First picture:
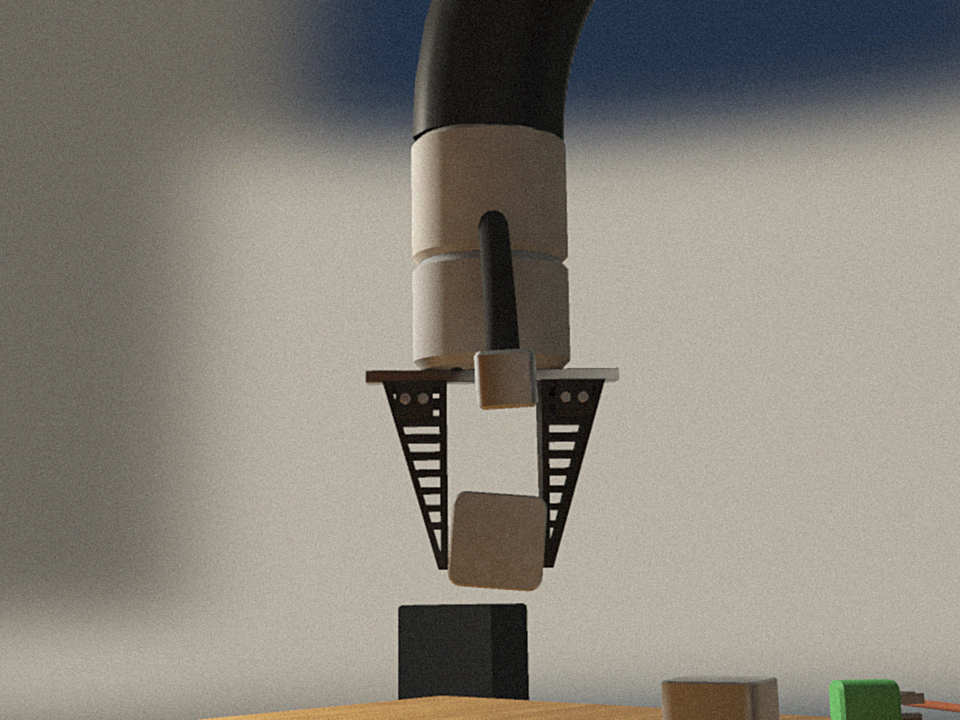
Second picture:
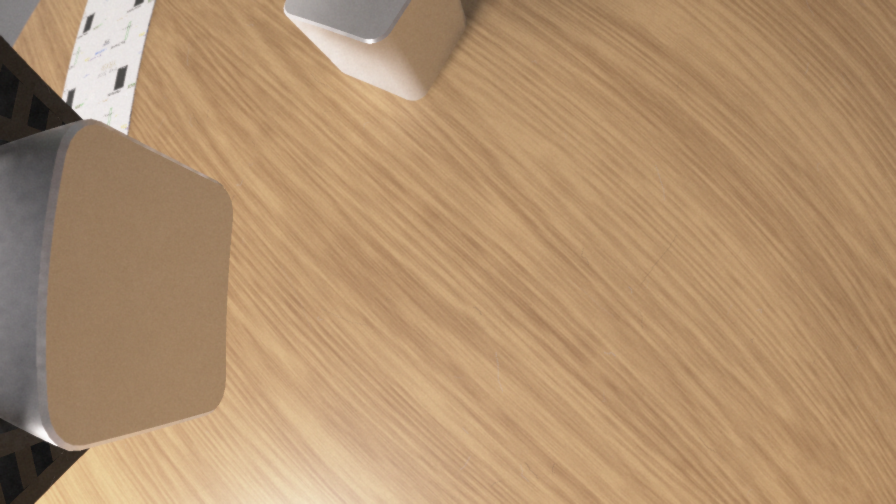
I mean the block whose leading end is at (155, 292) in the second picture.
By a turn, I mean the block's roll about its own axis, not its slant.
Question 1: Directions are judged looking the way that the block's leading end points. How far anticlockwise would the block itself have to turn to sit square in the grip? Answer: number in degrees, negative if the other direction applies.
-5.0
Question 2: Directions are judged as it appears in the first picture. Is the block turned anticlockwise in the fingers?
no
